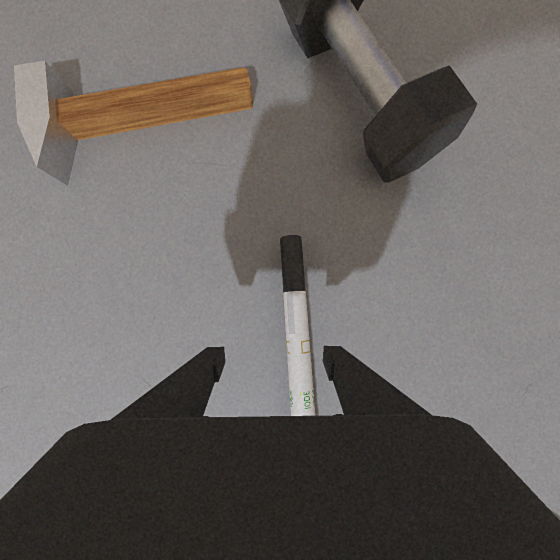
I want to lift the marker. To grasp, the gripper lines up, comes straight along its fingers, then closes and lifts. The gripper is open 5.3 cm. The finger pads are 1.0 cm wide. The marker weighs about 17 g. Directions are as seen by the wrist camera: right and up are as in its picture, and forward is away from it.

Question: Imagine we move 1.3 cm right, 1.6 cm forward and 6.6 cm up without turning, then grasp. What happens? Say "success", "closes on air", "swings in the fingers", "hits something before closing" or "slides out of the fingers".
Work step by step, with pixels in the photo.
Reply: Open fingertips: (253, 237) and (339, 237)
Their height above the table: 3.5 cm
Way in: clear.
Between the pads: nothing. They close 1.8 cm short of it.
Answer: closes on air

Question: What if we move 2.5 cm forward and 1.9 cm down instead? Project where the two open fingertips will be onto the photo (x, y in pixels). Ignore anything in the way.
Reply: (234, 369) and (315, 368)

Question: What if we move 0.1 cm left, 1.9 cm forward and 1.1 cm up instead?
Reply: (230, 326) and (314, 325)
